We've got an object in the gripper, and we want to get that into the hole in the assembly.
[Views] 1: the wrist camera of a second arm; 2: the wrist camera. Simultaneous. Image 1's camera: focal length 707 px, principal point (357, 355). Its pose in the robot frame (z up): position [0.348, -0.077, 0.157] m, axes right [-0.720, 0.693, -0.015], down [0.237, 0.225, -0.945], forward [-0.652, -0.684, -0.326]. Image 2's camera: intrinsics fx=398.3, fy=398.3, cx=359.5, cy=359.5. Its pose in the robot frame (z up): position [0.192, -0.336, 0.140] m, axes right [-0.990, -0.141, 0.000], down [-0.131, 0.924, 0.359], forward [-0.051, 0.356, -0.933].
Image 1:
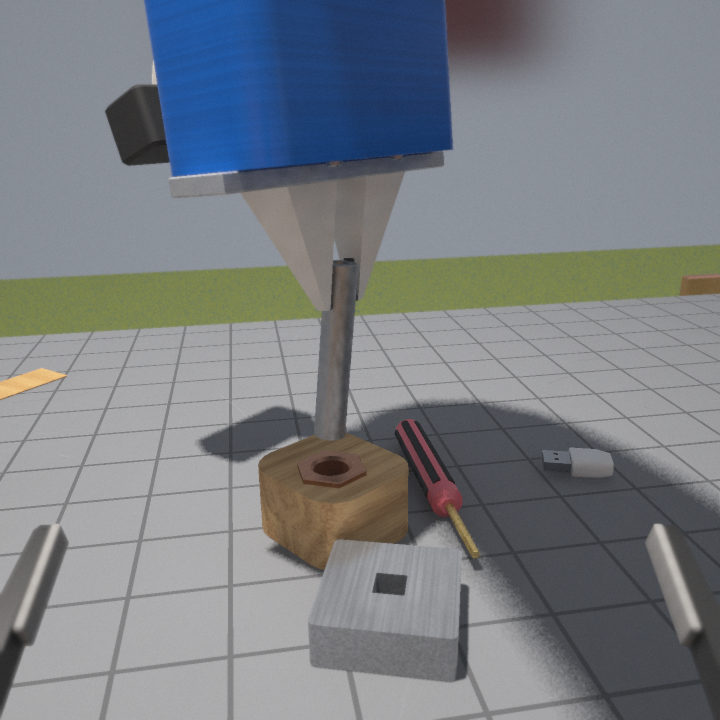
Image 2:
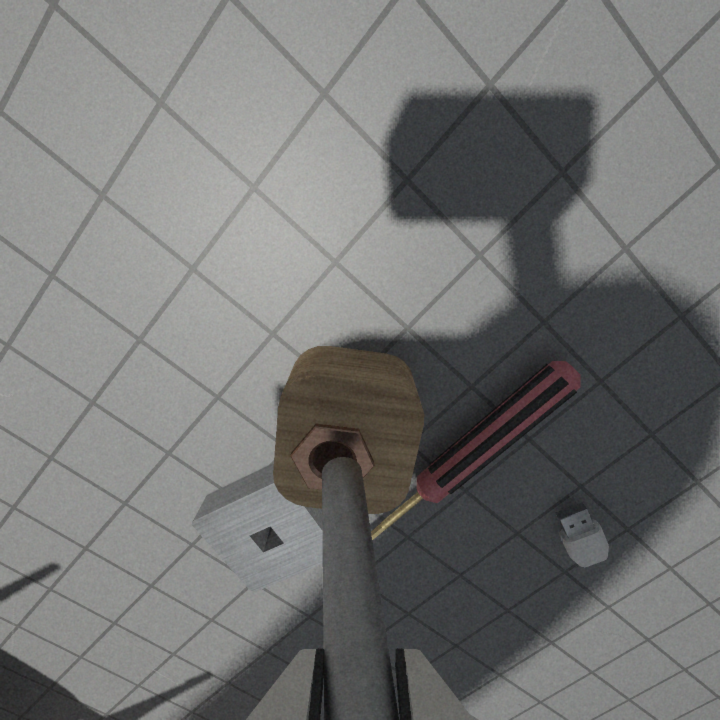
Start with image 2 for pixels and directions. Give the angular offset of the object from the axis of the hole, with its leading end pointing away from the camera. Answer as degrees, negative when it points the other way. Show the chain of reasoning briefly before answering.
If it were straight, the object would be seen about 37° from end-on
It's seen about 39° from end-on
Its tail end leans 39 - 37 = 2° away from the camera, so its leading end points towards the camera
Answer: -2
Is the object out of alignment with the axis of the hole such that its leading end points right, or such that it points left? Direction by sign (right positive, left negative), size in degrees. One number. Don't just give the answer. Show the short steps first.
Leading end at (342, 473)
50 mm back along its center line: (356, 653)
If it were straight, that would be at (330, 646)
The difference has a component of 26.7 px right
At about 5.49 px/mm, that's 26.7 / 5.49 = 4.9 mm
Its tail end leans asin(4.9 / 50) = 6° that way, so its leading end points left
Answer: -6
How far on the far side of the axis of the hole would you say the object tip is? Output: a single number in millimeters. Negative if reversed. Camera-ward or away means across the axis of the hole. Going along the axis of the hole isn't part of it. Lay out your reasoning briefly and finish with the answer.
Image 2: leading end at (342, 473), hole at (332, 461)
Image 1: leading end at (329, 434), hole at (331, 465)
Let g be the gap along the axis, d the offset away from image 2's camera, and s the offset to the right in image 2
s ≈ 3.2 mm
In image 2 it looks 3.2 mm out along the axis: 0.58 g + 0.81 d - 0.02 s = 3.2
In image 1 it looks 11.9 mm out along the axis: 0.88 g - 0.34 d + 0.32 s = 11.9
Solving: g = 10.9 mm, d = -3.8 mm
Answer: -3.8
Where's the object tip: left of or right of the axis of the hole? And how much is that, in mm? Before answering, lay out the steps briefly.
Leading end at (342, 473), hole at (332, 461)
Gap along the axis ≈ 10.8 mm
Pushed straight in, it lands at (343, 452)
Its miss has a component of 10.0 px right
Scale that way ≈ 3.08 px/mm
Offset = 10.0 / 3.08 = 3.2 mm
Answer: 3.2 mm right
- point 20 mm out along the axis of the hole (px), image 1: (329, 417)
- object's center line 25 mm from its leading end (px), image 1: (334, 371)
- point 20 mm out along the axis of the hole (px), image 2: (328, 504)
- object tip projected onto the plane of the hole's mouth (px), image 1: (330, 459)
